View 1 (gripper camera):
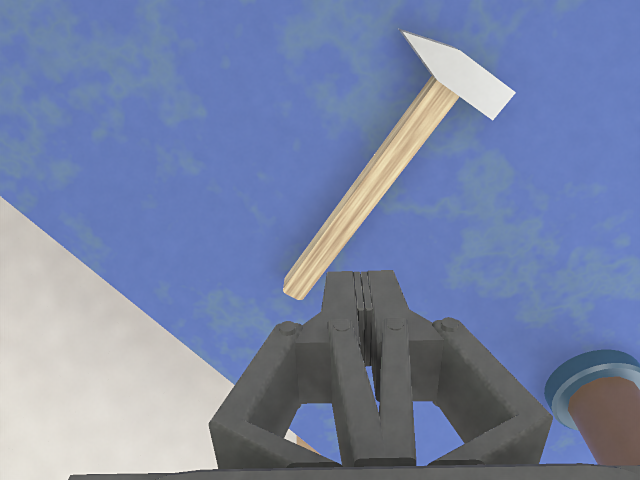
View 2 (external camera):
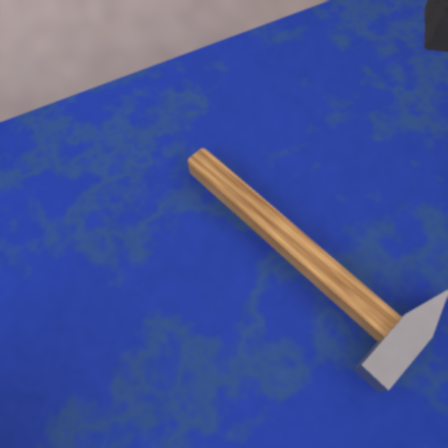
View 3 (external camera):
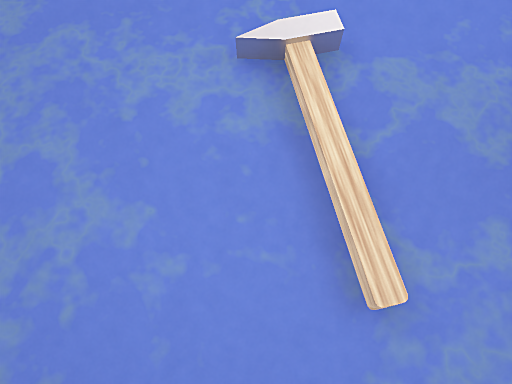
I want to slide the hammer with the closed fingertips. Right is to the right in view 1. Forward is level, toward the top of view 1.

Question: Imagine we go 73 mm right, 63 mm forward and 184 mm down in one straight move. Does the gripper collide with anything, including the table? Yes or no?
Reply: Yes
